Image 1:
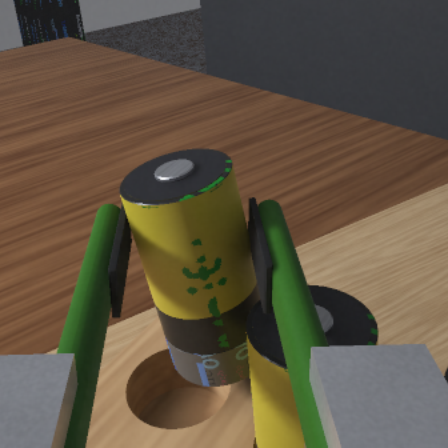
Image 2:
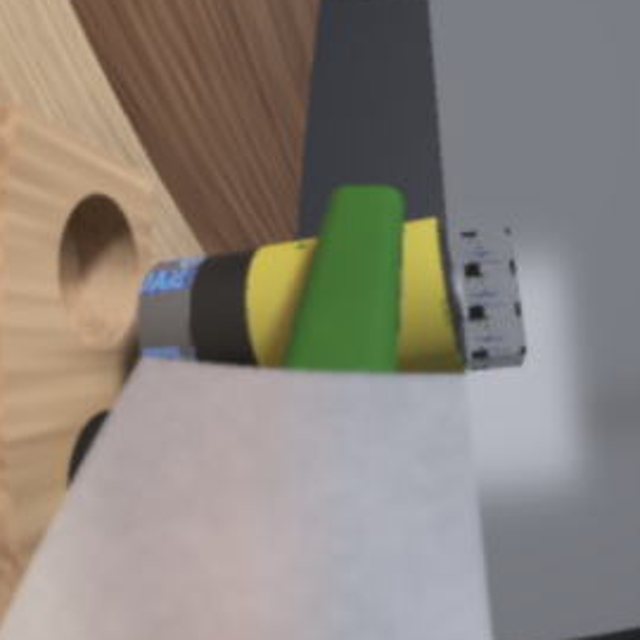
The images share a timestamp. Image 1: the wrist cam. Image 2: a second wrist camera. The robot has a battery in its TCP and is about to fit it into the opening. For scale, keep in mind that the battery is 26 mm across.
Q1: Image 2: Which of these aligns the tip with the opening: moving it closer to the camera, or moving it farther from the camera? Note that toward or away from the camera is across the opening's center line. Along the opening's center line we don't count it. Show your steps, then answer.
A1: Image 2: tip at (175, 332), opening at (102, 271)
Image 1: tip at (222, 346), opening at (178, 384)
Let g be the gap along the axis, d the offset away from image 2's camera, and s the offset downward in image 2
s ≈ 10.6 mm
In image 2 it looks 12.8 mm out along the axis: 0.85 g + 0.53 d - 0.03 s = 12.8
In image 1 it looks 12.5 mm across the axis (right is positive): 0.66 d + 0.75 s = 12.5
Solving: g = 11.1 mm, d = 6.9 mm
Final answer: Closer

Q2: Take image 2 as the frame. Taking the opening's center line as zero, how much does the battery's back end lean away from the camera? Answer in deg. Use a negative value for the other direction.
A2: -4

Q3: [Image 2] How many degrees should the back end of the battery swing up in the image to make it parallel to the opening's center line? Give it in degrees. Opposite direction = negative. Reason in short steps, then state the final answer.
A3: Tip at (175, 332)
50 mm back along its center line: (454, 296)
If it were straight, that would be at (458, 325)
The difference has a component of 30.7 px up in the image
At about 6.06 px/mm, that's 30.7 / 6.06 = 5.1 mm
Its back end leans asin(5.1 / 50) = 6° that way, so its tip points down in the image
Final answer: -6
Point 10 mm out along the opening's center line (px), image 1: (173, 354)
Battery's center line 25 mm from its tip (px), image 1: (200, 265)
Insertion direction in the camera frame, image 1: [0.11, 0.93, 0.35]
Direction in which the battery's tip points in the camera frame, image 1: [0.23, 0.91, 0.35]
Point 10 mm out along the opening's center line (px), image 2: (150, 271)
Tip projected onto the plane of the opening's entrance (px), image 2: (122, 330)
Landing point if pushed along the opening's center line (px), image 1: (226, 380)

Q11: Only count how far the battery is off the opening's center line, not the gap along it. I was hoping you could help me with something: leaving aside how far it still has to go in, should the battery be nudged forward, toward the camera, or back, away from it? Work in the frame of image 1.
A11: back

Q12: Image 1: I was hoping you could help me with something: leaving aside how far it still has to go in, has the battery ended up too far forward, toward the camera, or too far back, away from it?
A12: forward
